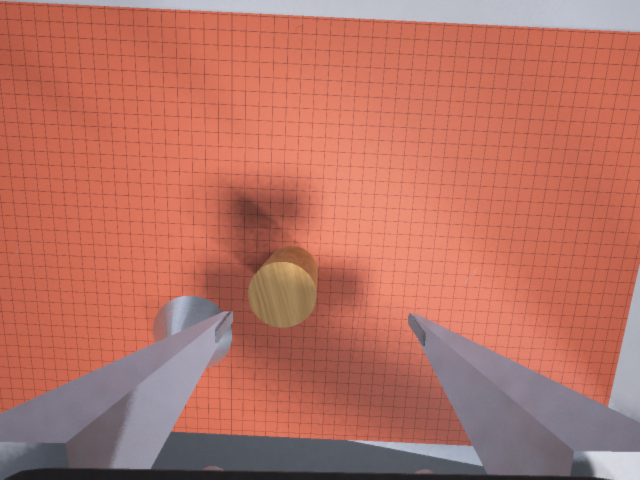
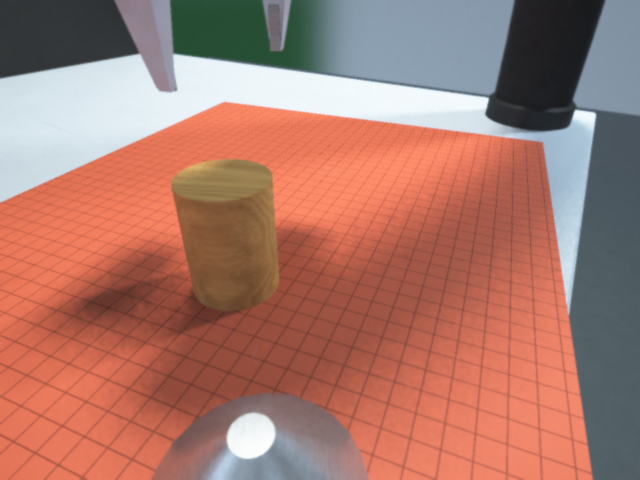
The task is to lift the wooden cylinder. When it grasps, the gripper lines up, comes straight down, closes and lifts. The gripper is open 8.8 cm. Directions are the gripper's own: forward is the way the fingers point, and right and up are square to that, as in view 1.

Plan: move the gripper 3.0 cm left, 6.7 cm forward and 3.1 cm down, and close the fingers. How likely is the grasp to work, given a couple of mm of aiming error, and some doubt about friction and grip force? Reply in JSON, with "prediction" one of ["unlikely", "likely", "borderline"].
{"prediction": "unlikely"}

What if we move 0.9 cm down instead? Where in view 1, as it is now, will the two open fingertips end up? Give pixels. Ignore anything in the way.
(233, 333) and (406, 335)

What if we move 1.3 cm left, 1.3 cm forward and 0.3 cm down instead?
(216, 312) and (377, 314)
